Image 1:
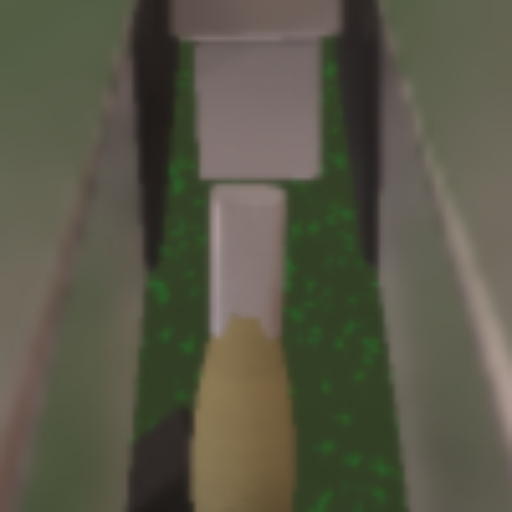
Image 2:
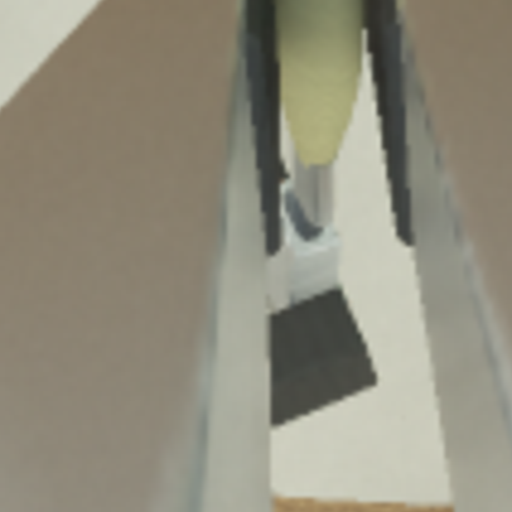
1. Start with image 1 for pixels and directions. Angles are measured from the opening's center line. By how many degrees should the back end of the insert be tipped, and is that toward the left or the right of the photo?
2°, toward the right.

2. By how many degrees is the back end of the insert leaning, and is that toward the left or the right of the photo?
2°, toward the left.

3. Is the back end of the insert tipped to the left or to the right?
left

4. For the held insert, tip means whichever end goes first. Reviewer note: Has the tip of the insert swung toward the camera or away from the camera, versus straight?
The tip has swung 3° away from the camera.

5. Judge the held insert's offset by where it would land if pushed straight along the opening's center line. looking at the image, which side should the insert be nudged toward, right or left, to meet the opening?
right

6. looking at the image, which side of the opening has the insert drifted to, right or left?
left
